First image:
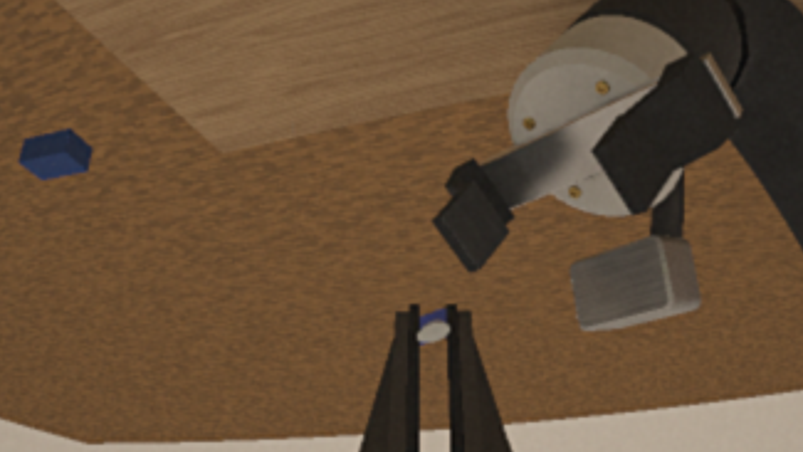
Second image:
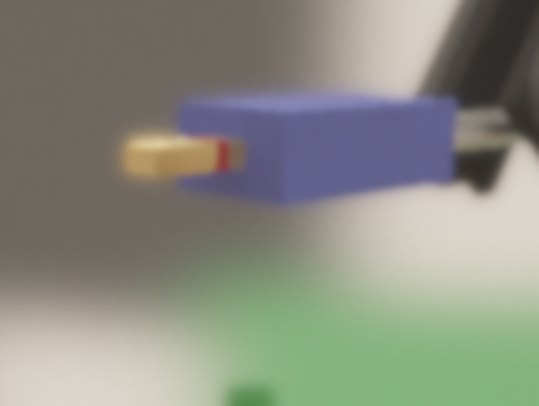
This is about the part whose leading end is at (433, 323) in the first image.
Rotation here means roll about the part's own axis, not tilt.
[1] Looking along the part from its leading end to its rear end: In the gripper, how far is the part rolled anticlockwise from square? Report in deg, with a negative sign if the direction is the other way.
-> -18
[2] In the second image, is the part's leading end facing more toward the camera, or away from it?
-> Toward
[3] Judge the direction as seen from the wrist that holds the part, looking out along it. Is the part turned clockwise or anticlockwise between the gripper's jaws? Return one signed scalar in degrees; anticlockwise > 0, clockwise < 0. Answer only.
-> +18
